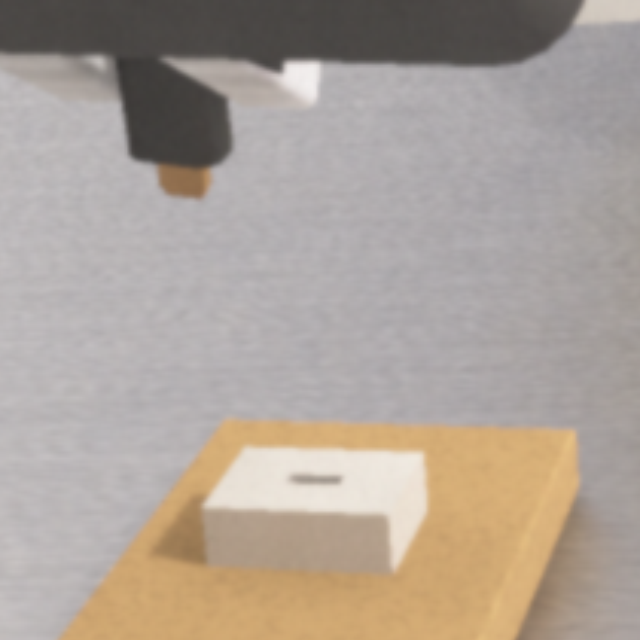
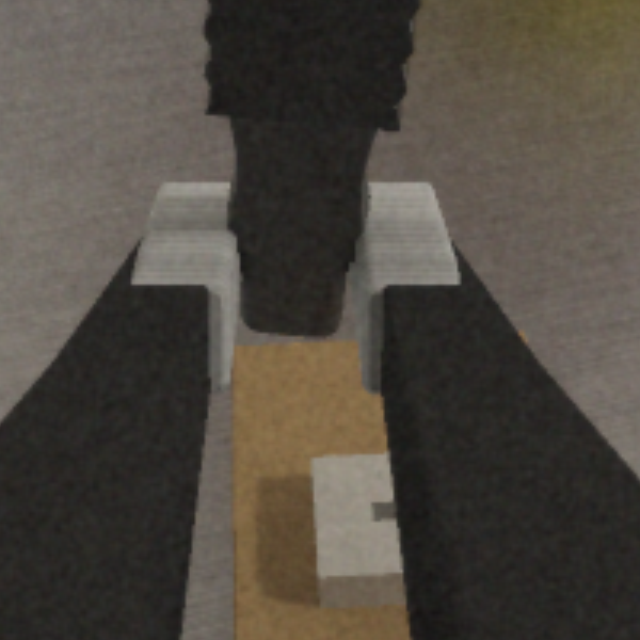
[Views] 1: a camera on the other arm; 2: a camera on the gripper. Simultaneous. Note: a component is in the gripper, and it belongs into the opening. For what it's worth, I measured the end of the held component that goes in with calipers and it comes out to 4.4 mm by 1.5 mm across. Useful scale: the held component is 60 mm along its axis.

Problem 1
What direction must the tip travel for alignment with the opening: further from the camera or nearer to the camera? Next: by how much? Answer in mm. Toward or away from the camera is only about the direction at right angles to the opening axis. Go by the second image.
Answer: 1.3 mm nearer

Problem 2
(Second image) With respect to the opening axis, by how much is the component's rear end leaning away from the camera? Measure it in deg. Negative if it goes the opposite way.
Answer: -15

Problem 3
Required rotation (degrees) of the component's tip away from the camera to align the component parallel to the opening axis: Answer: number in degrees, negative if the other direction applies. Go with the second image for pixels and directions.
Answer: -15

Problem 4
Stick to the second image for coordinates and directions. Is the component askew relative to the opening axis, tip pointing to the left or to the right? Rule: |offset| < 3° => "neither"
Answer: Left

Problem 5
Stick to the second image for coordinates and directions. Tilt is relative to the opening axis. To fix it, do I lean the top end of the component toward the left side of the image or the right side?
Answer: Left side

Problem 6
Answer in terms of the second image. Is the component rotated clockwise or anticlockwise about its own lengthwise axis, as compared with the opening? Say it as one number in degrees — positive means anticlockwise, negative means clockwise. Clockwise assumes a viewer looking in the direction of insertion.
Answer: -7

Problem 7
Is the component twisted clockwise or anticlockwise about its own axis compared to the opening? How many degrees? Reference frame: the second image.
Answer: 7° clockwise
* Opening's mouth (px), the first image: (314, 479)
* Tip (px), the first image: (187, 194)
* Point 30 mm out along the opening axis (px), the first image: (288, 152)
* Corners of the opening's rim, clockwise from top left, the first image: (290, 473), (344, 475), (338, 485), (283, 483)
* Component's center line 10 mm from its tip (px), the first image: (173, 94)
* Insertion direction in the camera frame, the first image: [0.09, 0.95, 0.29]
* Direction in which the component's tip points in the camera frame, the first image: [0.11, 0.84, 0.53]
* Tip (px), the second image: (290, 330)
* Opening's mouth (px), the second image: (396, 510)
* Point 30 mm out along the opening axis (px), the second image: (402, 308)
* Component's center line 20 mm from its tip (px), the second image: (297, 216)
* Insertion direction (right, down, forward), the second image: [0.03, 0.80, 0.59]
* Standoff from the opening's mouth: 25.6 mm
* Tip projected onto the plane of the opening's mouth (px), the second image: (297, 499)
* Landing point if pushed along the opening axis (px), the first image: (211, 467)
